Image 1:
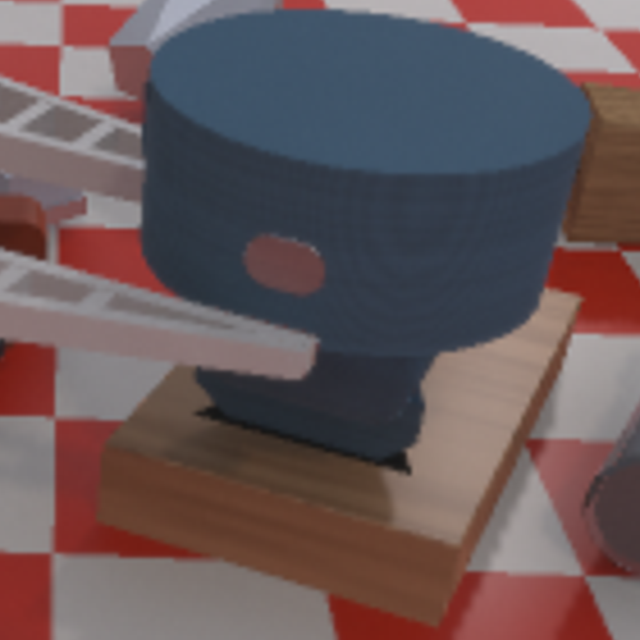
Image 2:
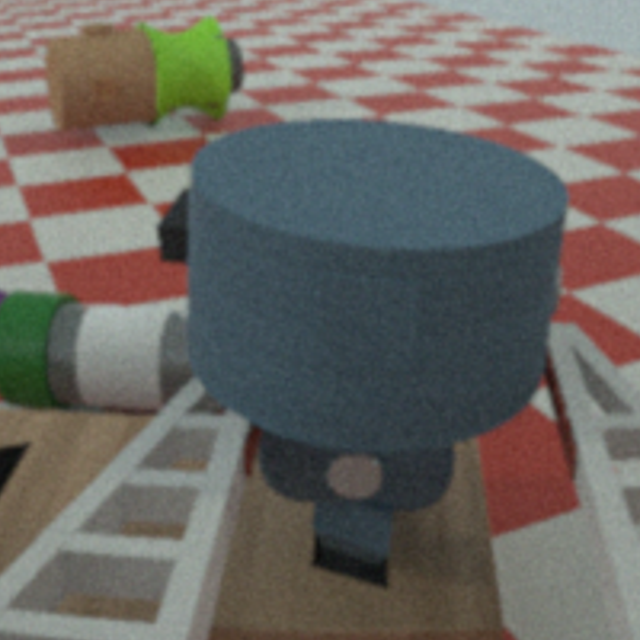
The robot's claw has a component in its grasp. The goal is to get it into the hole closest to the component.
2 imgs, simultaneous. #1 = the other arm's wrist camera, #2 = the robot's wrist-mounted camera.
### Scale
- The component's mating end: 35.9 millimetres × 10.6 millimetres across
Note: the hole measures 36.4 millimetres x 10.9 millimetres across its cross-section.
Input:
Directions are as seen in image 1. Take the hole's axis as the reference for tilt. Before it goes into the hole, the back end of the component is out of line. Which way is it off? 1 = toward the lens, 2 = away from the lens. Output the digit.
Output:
1
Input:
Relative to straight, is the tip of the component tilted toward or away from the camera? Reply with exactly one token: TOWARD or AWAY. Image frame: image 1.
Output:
AWAY
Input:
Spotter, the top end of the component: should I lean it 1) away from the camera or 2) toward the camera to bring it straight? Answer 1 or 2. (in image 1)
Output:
1
